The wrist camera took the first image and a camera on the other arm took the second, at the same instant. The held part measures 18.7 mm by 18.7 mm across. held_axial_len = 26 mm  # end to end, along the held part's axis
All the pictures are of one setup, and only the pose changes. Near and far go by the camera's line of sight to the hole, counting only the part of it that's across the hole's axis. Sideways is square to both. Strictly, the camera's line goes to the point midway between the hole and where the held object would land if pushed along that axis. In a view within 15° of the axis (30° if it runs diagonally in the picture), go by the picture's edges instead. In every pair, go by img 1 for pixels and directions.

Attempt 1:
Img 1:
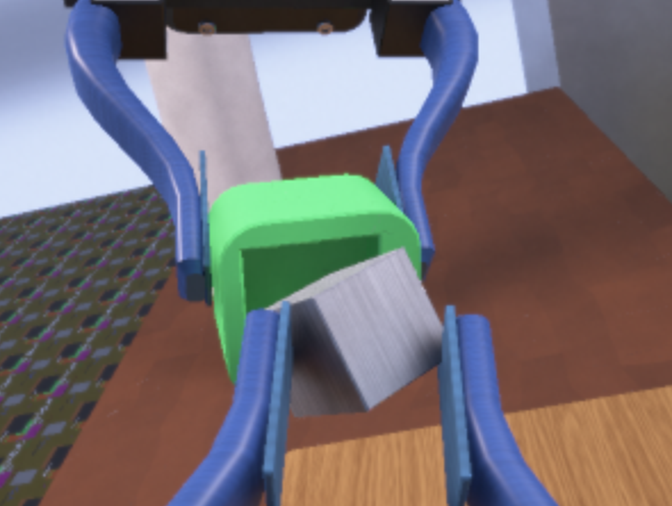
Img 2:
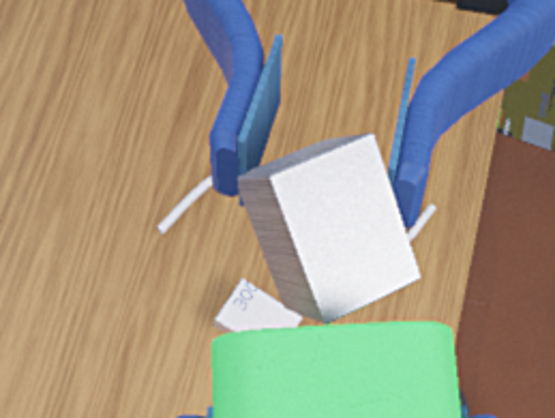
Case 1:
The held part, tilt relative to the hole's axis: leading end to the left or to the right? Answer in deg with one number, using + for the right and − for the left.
-26.9
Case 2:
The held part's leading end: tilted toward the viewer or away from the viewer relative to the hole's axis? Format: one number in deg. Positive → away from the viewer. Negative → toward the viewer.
21.9
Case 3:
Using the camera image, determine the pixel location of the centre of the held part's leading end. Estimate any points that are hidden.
[312, 343]
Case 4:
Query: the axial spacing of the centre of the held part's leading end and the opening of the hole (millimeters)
9.5 mm

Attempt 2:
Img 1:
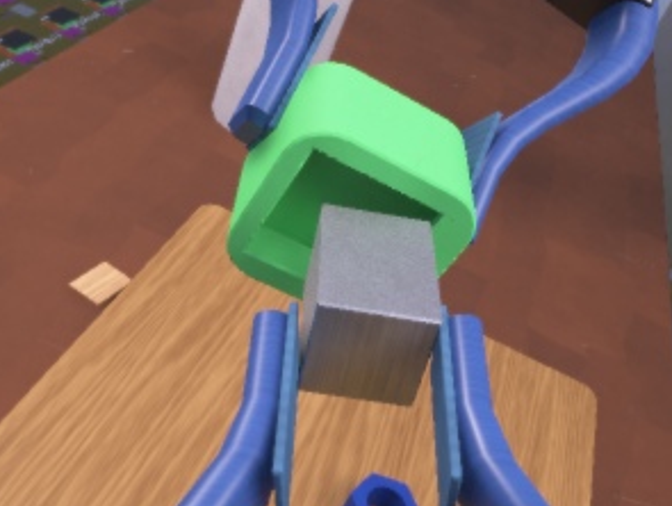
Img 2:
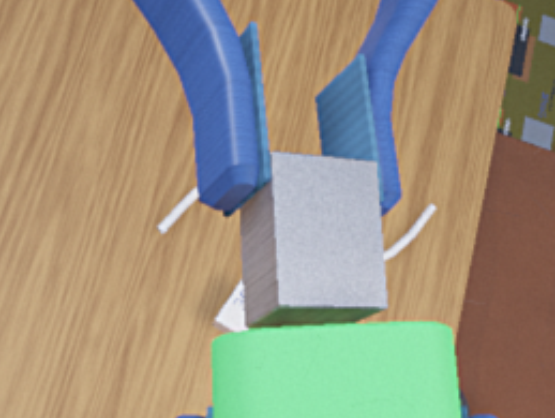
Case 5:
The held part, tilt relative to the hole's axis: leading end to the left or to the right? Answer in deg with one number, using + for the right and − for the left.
-1.0
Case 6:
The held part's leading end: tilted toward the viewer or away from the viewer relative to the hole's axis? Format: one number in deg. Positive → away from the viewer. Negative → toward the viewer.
1.8
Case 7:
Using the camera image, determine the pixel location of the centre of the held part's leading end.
[365, 254]
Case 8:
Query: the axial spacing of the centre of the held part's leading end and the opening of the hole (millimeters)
4.6 mm

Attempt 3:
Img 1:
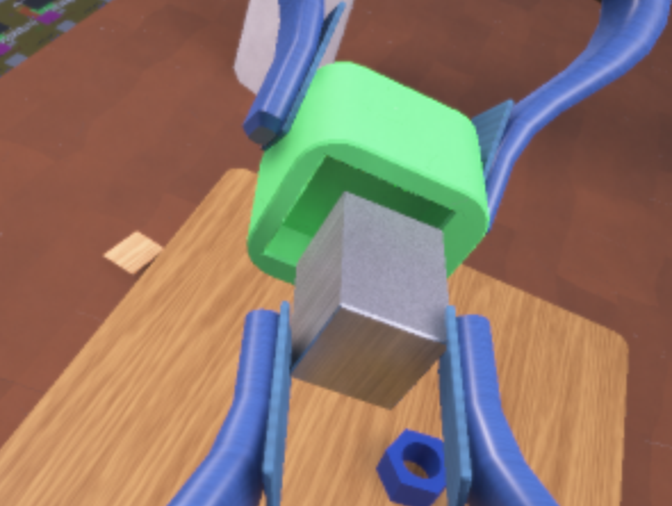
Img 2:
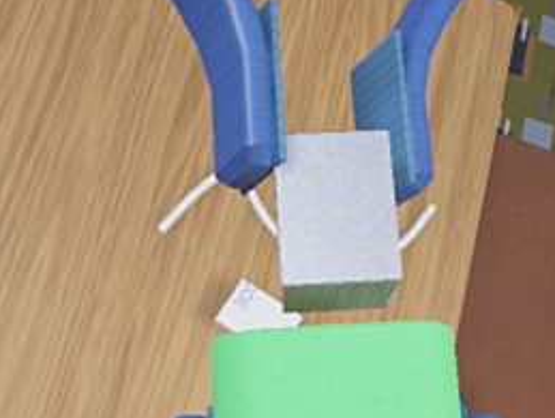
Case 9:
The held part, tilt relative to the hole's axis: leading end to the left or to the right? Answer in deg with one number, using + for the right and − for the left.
-0.4
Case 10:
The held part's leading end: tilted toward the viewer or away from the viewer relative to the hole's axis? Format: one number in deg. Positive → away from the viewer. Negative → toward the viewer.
-0.2
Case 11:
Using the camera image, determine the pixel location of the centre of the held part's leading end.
[368, 245]
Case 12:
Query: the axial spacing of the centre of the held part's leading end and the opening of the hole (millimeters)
7.3 mm

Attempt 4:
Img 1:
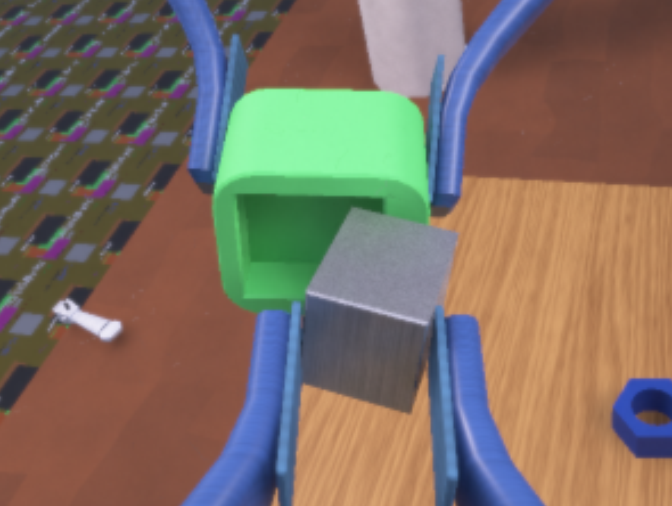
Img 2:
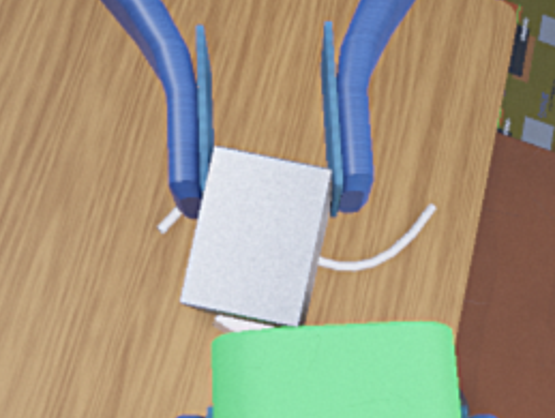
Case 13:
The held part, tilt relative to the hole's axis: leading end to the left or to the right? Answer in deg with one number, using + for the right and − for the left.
15.1
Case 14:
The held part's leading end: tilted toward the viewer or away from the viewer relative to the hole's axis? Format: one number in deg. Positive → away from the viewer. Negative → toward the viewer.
10.5
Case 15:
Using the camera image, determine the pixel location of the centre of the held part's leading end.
[398, 262]
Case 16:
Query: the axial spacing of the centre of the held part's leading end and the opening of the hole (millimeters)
4.9 mm

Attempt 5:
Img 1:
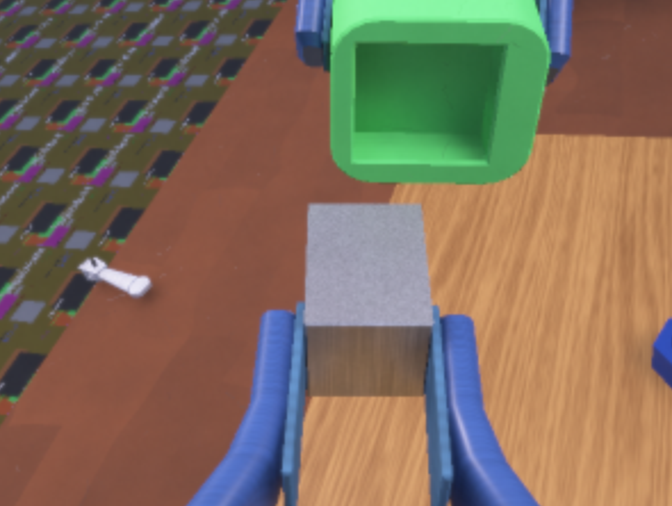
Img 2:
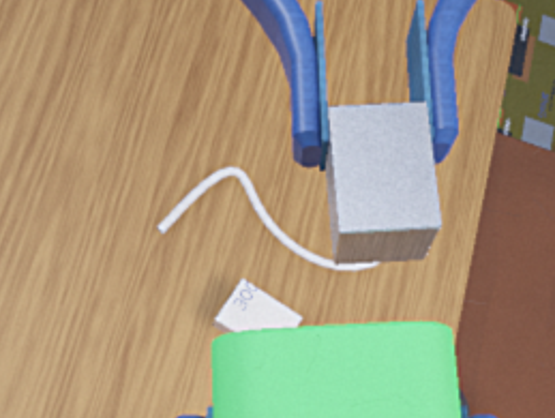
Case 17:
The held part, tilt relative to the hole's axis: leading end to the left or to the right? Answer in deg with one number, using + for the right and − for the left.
-0.8
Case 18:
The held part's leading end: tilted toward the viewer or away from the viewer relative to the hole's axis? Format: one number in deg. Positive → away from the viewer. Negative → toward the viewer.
-1.8
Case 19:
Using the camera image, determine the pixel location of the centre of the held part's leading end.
[363, 241]
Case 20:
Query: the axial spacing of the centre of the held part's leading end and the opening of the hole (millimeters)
21.5 mm
